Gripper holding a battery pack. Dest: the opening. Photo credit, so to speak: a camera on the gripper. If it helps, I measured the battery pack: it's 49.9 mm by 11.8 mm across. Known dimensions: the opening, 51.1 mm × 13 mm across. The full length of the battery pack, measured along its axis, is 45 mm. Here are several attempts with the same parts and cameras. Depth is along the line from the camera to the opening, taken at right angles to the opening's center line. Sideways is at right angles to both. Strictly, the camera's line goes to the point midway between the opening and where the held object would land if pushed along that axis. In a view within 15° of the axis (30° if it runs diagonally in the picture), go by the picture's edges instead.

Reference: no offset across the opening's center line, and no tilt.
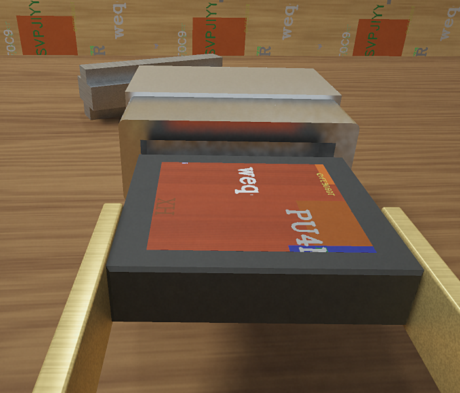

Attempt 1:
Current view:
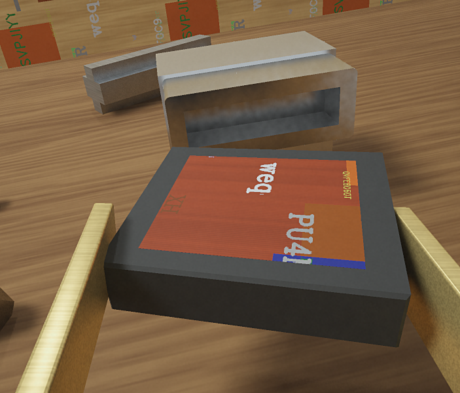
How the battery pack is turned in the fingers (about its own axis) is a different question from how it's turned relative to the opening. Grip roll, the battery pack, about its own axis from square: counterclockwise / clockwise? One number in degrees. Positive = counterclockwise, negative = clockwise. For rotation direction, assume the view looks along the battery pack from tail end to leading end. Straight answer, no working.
7
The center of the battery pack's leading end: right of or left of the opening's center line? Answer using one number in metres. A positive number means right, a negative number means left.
-0.0055
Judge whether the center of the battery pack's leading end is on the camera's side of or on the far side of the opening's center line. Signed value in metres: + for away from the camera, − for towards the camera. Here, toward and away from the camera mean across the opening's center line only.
-0.0048
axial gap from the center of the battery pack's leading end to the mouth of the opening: 0.0386 m

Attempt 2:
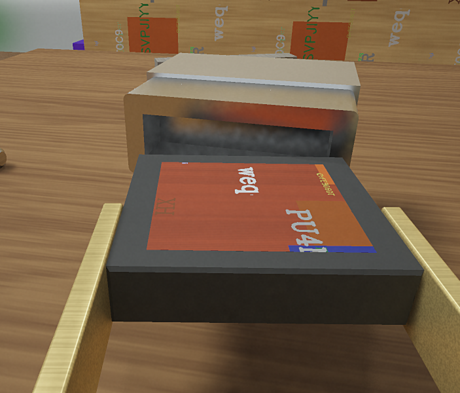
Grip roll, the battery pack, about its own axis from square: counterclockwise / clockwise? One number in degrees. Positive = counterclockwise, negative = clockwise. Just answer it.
0
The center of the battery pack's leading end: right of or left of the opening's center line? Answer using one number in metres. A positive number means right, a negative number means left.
0.0052
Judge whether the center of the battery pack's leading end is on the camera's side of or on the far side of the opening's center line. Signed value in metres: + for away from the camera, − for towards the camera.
0.0024
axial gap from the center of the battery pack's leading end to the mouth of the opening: 0.0105 m

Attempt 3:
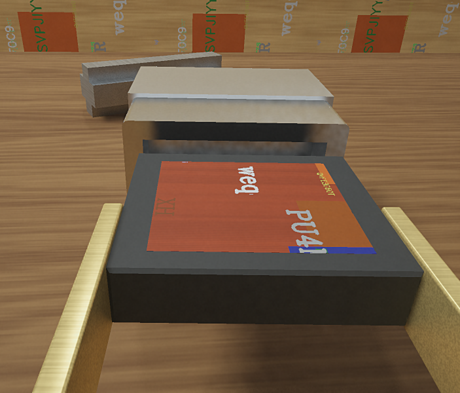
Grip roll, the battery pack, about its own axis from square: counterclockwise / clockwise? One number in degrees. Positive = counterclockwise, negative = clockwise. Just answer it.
0
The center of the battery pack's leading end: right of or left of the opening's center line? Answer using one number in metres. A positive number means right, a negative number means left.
0.0008
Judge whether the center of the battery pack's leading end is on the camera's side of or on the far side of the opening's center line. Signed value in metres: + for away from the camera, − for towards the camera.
-0.0028
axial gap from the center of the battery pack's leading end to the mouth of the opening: 0.0138 m

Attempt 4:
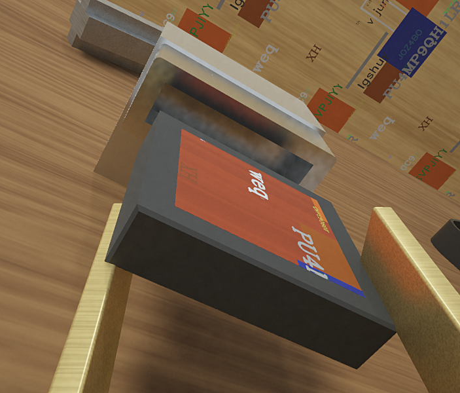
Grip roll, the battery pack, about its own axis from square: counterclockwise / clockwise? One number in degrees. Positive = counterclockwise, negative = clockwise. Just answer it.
-29
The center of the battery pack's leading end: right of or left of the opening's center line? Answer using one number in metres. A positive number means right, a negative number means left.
0.0001
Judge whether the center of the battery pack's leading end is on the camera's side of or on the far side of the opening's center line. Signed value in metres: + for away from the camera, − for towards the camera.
0.0000
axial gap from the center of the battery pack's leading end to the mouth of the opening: 0.0221 m

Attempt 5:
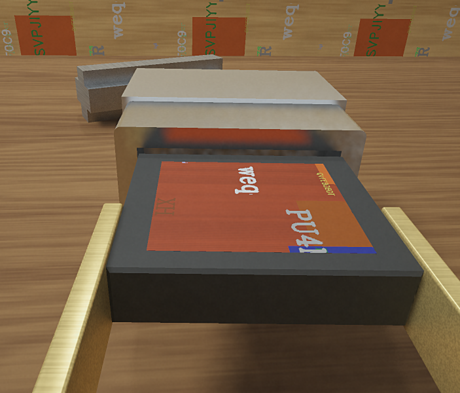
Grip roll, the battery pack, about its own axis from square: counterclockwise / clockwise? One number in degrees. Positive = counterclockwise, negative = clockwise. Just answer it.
0
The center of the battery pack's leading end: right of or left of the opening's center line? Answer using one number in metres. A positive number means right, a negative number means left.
0.0002
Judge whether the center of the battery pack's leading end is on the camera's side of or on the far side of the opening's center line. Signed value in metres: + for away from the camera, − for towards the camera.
0.0000
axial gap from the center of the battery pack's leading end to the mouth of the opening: 0.0017 m

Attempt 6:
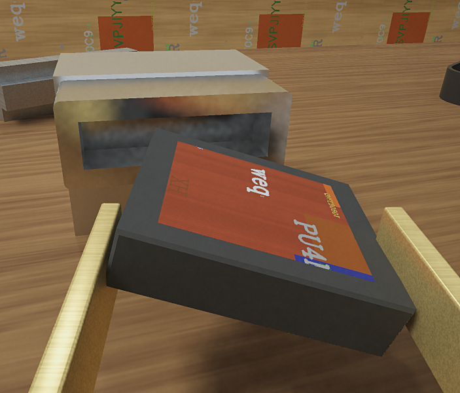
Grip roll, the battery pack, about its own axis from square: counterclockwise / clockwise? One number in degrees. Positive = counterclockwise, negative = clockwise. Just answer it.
-15
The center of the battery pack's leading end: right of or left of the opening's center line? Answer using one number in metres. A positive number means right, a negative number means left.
0.0146
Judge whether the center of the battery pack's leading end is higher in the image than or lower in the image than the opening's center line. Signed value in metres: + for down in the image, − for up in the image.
0.0056
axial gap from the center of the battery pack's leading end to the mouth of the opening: 0.0137 m

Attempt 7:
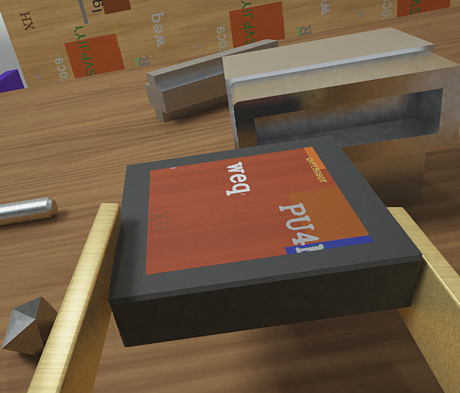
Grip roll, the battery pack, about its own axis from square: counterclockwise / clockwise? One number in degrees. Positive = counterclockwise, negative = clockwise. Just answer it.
8
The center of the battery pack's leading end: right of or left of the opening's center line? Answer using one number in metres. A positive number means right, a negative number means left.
-0.0322
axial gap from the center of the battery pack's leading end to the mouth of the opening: 0.0197 m
